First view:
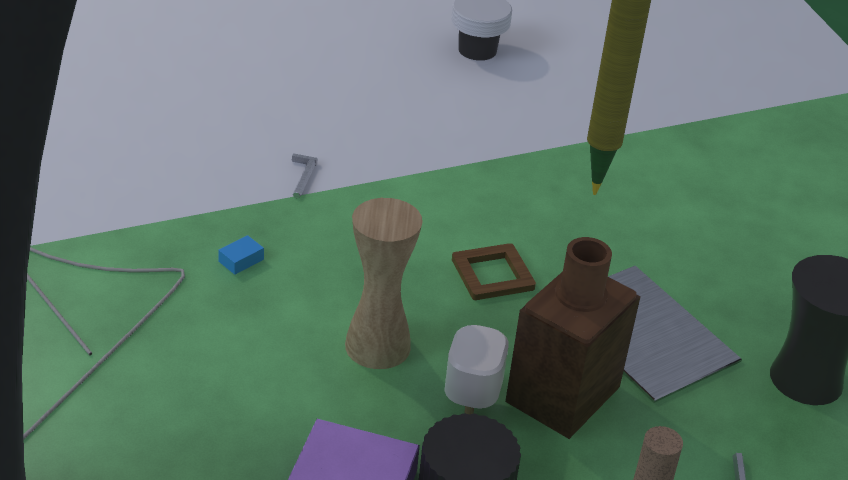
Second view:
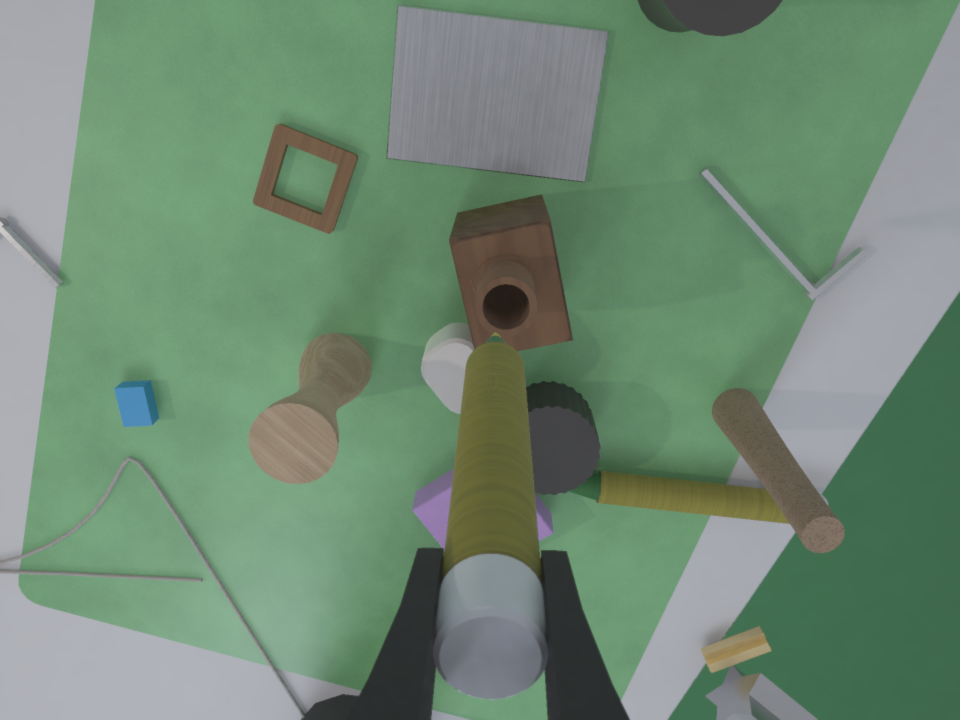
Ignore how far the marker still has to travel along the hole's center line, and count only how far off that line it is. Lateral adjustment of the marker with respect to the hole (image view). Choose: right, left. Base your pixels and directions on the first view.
Right

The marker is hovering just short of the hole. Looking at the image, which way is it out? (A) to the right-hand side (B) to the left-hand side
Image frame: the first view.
B

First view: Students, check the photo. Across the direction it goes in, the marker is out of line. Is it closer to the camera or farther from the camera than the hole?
Farther

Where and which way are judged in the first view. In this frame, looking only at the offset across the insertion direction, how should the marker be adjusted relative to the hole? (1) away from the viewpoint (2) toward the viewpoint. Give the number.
2

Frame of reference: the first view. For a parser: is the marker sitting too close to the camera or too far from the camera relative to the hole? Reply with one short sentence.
It is too far from the camera.
